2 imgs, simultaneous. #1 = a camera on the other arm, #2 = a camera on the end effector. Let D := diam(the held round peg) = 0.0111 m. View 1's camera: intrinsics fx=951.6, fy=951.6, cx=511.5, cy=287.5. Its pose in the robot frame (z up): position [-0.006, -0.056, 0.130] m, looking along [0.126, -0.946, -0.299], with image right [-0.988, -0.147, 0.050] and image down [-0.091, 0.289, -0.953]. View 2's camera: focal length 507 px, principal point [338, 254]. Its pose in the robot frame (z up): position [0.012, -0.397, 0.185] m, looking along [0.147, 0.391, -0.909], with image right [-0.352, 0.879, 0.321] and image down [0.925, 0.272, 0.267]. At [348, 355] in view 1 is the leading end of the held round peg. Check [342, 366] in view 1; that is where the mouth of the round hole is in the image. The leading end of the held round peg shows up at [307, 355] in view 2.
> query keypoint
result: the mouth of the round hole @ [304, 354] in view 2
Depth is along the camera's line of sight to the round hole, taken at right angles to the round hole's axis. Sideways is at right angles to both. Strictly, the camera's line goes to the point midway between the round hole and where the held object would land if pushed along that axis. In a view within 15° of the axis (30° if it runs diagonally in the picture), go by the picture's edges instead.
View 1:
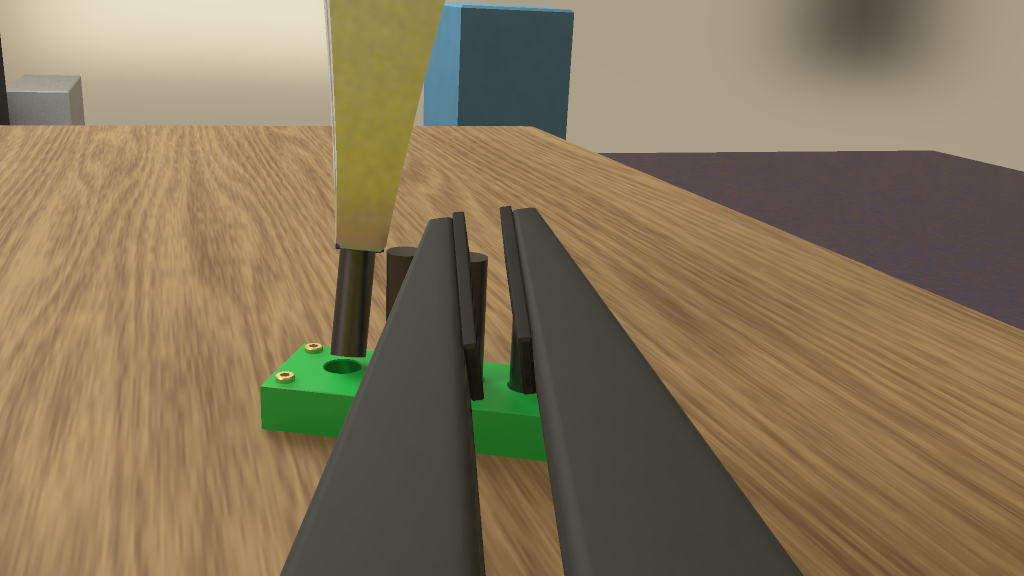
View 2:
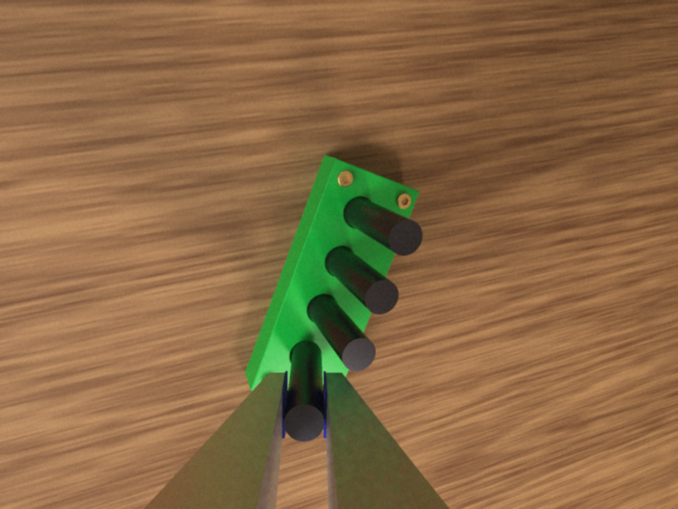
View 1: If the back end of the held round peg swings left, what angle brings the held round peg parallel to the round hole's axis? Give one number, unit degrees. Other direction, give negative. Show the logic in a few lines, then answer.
Tip at [348, 355]
30 mm back along its center line: [357, 259]
If it were straight, that would be at [347, 262]
The difference has a component of 9.4 px right
At about 3.31 px/mm, that's 9.4 / 3.31 = 2.8 mm
Its back end leans asin(2.8 / 30) = 5° that way, so its tip points left
So: 5
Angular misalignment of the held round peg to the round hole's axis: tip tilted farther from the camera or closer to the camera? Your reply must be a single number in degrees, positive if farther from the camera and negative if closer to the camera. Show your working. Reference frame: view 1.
If it were straight, the held round peg would be seen about 68° from end-on
It's seen about 85° from end-on
Its back end leans 85 - 68 = 17° farther from the camera, so its tip points closer to the camera
So: -17
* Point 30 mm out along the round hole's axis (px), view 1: [342, 274]
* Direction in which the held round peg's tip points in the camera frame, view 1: [-0.09, 1.00, 0.00]
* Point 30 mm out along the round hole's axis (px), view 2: [328, 395]
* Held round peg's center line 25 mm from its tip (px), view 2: [305, 383]
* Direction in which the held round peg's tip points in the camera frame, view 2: [-0.05, -0.17, 0.98]
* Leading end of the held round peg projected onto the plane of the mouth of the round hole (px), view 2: [304, 350]
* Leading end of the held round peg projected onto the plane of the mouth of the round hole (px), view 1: [348, 365]
